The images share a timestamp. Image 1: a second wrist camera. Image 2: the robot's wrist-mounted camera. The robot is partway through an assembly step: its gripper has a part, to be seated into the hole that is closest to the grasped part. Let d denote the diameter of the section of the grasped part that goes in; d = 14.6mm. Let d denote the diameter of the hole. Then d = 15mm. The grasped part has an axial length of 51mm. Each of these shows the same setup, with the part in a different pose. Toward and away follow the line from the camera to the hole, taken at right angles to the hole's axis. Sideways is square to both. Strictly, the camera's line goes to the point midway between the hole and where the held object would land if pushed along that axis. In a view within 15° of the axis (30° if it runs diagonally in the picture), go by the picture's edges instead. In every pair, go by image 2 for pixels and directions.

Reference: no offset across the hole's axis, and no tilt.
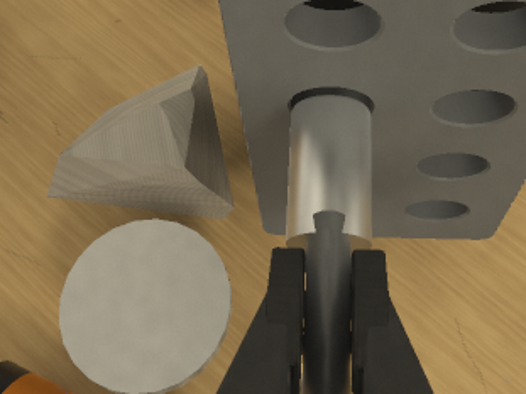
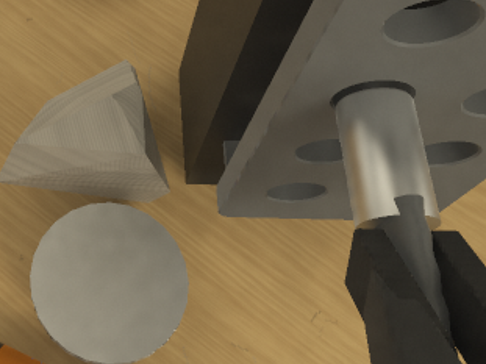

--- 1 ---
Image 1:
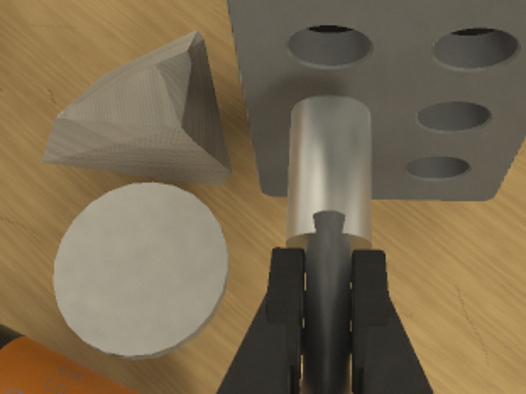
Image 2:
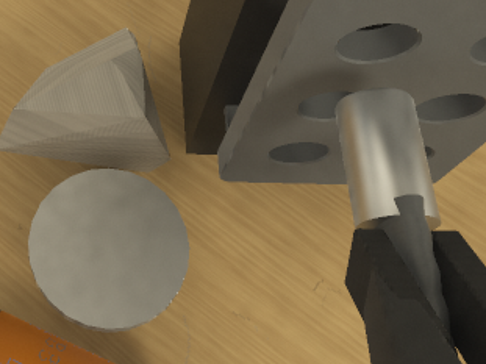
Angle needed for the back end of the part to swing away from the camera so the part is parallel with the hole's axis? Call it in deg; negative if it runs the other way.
0

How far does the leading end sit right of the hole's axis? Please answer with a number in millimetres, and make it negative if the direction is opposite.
-2.9

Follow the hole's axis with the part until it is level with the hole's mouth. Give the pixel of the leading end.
(365, 64)

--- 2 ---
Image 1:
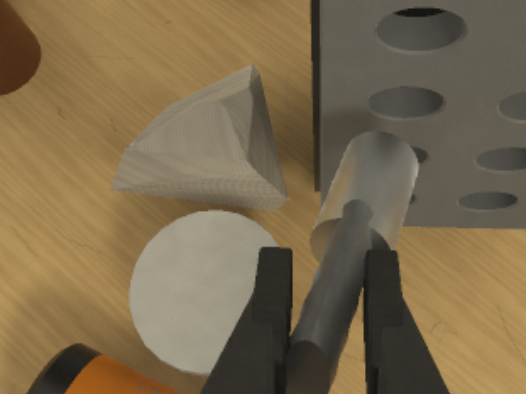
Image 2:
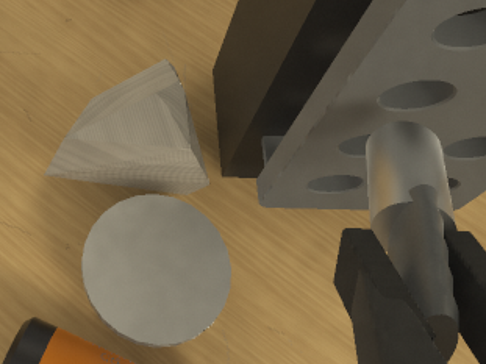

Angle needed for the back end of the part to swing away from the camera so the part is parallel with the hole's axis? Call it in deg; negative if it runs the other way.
31

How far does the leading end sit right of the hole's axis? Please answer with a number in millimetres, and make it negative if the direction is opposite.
-4.8

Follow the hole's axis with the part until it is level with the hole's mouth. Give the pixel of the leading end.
(392, 98)

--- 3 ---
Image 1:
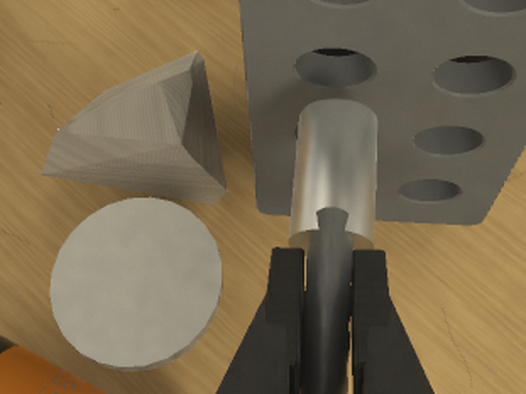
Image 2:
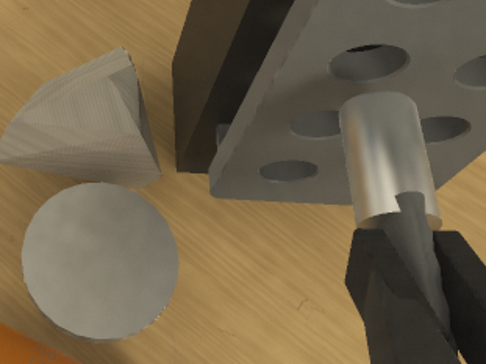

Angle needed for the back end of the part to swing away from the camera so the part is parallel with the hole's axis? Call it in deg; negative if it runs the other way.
3

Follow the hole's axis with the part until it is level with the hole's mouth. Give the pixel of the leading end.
(368, 71)

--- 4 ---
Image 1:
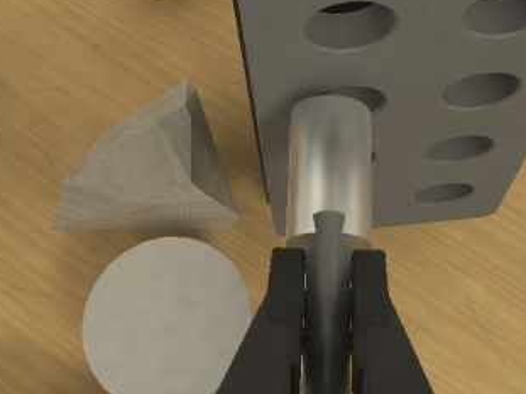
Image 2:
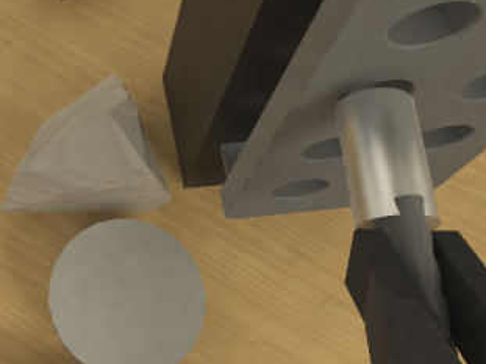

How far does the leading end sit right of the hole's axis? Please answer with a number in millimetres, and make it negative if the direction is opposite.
-0.7

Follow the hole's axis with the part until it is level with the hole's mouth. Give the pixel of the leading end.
(368, 88)
